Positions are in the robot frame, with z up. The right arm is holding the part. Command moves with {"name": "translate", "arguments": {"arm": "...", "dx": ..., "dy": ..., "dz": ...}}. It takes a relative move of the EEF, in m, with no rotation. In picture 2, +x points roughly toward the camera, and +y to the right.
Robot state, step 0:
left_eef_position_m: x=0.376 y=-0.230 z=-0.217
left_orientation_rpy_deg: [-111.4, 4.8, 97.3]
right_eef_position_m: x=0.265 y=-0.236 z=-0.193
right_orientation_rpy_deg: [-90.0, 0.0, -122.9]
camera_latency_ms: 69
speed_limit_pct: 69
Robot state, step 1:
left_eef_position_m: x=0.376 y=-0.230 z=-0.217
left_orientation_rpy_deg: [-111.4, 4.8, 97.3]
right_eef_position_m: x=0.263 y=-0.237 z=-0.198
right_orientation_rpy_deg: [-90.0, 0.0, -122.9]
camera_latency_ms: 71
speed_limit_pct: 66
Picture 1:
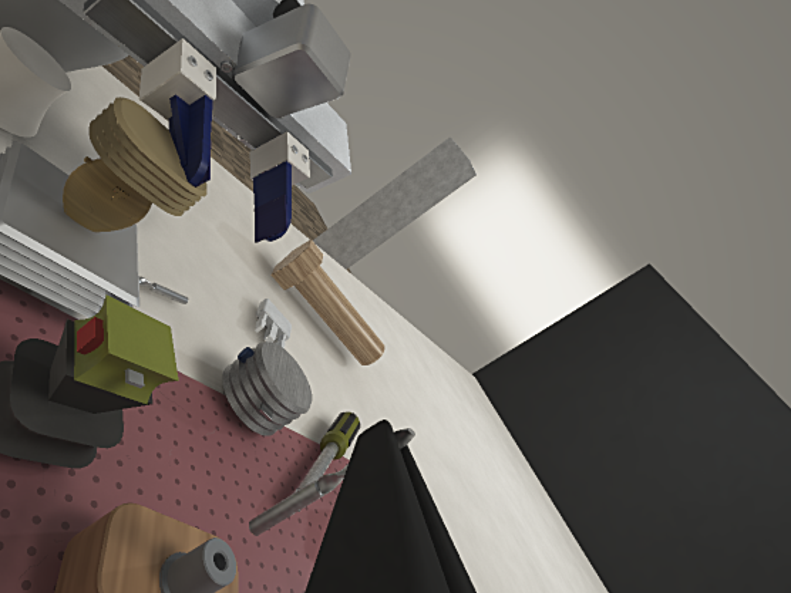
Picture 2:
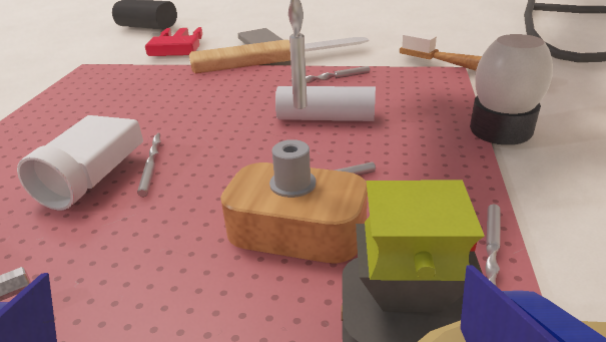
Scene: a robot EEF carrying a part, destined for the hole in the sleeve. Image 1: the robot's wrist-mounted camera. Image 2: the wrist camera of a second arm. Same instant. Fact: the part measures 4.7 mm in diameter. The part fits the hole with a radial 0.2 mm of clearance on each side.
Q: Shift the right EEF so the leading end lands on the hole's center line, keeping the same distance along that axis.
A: {"name": "translate", "arguments": {"arm": "right", "dx": -0.001, "dy": -0.004, "dz": 0.000}}
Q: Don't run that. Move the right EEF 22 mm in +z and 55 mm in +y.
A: {"name": "translate", "arguments": {"arm": "right", "dx": 0.000, "dy": 0.055, "dz": 0.022}}
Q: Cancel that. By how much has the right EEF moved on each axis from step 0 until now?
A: x=-0.002 y=-0.001 z=-0.005
